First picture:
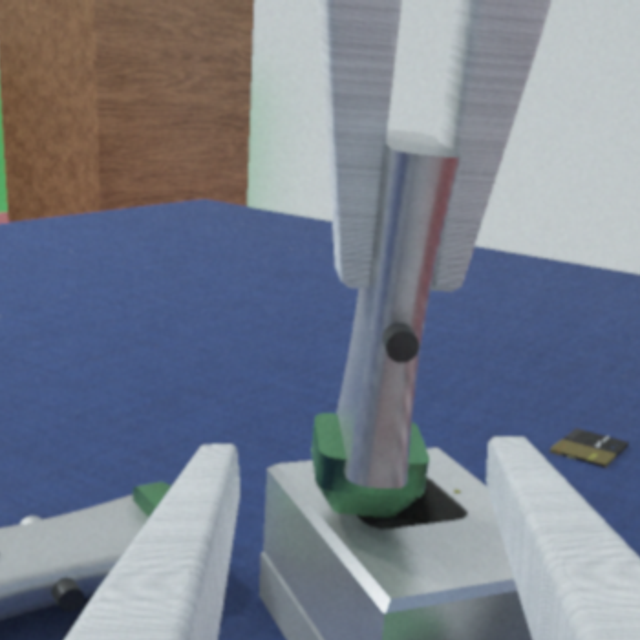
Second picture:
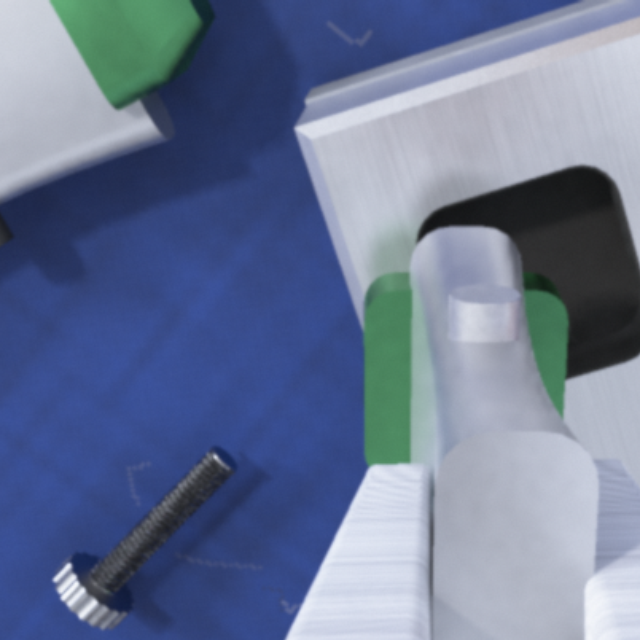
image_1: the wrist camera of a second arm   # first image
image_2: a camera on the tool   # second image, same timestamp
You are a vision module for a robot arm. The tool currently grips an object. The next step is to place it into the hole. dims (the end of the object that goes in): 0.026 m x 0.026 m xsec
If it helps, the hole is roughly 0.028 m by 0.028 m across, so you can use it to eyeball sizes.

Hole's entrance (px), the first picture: x=398, y=499
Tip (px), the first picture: x=361, y=499
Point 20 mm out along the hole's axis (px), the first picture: x=406, y=427
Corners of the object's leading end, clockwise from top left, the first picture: x=326, y=482, x=389, y=486, x=398, y=517, x=331, y=513
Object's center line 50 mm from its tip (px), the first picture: x=389, y=305
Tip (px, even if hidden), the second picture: x=457, y=346
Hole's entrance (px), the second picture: x=536, y=285
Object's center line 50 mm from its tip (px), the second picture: x=482, y=488
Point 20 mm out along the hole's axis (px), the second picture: x=545, y=322
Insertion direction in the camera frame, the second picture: [0.01, -0.34, 0.94]
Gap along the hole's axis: 4 mm
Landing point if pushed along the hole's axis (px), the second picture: x=457, y=340
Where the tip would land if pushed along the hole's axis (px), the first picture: x=360, y=512
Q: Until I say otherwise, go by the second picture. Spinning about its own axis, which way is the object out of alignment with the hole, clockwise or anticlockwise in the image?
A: It's out clockwise.
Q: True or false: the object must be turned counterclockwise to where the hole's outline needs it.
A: True
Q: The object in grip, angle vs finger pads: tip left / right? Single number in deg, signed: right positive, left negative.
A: -2
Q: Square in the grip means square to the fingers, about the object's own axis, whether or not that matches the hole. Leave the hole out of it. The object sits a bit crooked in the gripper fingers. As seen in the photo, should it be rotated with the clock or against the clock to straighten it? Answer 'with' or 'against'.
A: against
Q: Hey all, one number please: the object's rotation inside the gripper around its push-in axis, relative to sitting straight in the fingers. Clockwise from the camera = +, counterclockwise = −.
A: 2°
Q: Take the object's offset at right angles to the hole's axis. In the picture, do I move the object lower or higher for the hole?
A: Move it higher in the picture.
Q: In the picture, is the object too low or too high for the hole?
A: It's too low in the picture.
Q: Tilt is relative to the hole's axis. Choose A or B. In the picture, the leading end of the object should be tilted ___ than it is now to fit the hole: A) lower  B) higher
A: A
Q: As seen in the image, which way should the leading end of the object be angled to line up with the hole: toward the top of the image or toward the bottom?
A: bottom
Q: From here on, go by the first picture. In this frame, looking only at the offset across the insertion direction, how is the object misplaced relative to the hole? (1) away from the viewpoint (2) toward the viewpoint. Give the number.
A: 2
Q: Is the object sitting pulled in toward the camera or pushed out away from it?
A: Pulled in toward the camera, 10 mm.
